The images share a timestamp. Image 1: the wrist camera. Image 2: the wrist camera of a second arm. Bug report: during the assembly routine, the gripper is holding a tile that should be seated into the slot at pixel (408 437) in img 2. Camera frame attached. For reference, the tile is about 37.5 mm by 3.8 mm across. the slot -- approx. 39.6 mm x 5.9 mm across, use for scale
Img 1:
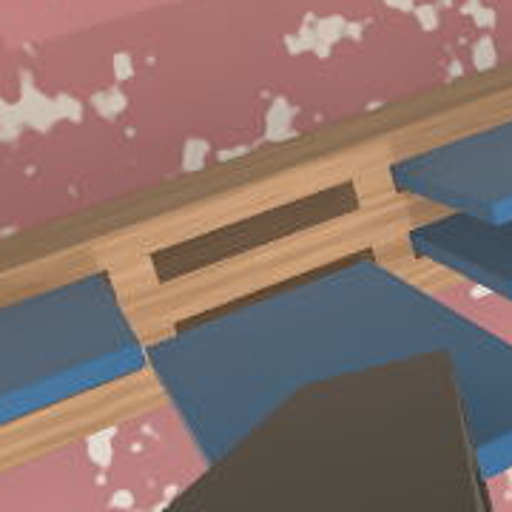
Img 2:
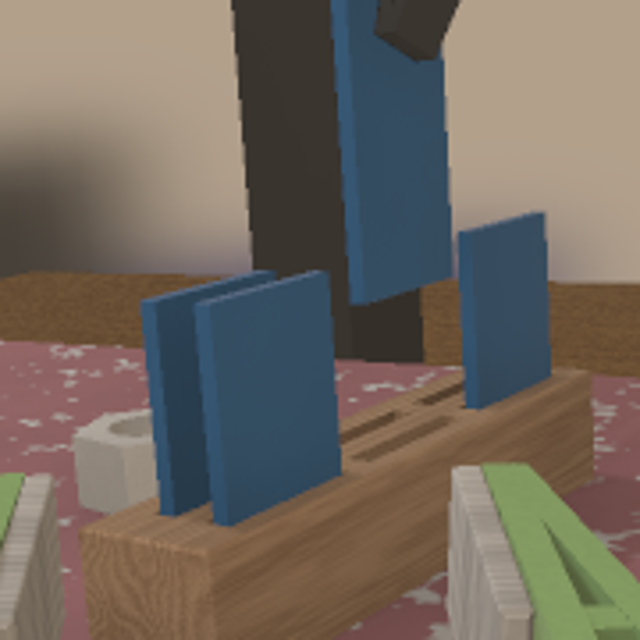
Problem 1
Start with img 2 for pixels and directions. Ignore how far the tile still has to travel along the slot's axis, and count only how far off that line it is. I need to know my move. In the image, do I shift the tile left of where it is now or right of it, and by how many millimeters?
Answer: Left of it, 1.1 mm
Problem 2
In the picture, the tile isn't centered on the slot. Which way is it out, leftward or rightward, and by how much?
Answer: Rightward, 1.1 mm
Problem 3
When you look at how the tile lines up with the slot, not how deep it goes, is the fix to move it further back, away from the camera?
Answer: No
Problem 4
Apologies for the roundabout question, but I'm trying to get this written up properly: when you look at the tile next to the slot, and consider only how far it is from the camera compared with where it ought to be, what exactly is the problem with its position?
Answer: It's too far from the camera
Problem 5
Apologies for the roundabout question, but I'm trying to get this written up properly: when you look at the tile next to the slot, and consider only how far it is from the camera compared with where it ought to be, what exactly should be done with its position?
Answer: Move it closer to the camera
